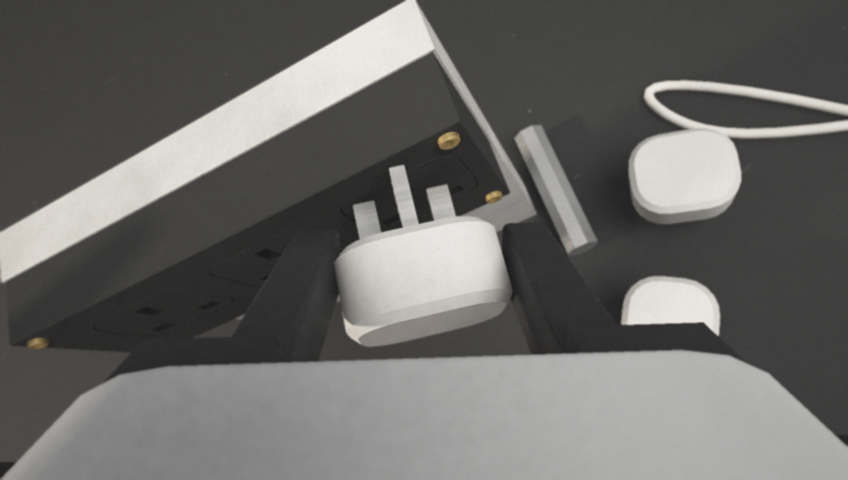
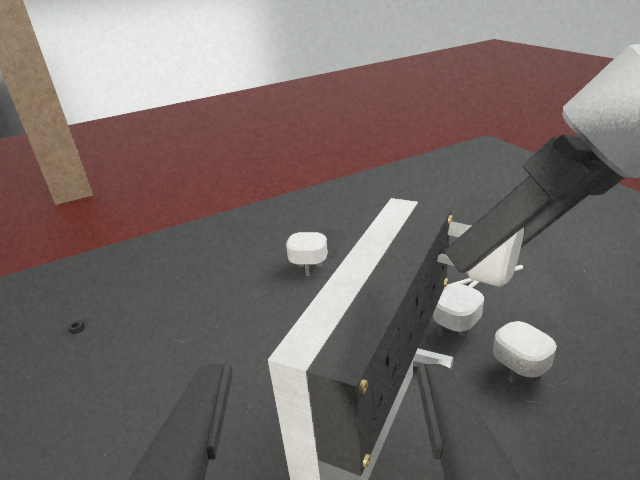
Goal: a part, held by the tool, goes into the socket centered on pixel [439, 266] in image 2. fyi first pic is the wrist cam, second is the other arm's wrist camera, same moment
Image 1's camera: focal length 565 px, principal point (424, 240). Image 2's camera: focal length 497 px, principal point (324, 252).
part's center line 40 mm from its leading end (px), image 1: (431, 321)
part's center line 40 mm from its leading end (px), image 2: (512, 254)
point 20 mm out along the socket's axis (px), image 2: (470, 272)
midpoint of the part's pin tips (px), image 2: (446, 239)
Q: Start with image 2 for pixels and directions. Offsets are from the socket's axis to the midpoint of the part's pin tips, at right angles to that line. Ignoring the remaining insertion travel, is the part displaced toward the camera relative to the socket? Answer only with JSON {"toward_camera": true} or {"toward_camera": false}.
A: {"toward_camera": true}
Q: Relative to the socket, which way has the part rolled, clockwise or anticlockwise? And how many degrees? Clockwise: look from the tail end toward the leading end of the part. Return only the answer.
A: clockwise, 20°
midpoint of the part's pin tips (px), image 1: (398, 182)
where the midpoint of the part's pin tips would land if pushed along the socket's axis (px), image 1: (395, 172)
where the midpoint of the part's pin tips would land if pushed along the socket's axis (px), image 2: (441, 238)
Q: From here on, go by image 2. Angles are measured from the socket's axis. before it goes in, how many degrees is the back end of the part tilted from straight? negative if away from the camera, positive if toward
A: +4°
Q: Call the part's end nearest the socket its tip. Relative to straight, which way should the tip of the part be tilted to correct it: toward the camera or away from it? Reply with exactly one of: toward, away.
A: toward
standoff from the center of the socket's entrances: 3 mm
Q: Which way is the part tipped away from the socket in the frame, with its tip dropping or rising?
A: rising
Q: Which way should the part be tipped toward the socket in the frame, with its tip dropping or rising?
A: dropping
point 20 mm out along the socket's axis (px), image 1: (431, 254)
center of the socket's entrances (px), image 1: (411, 197)
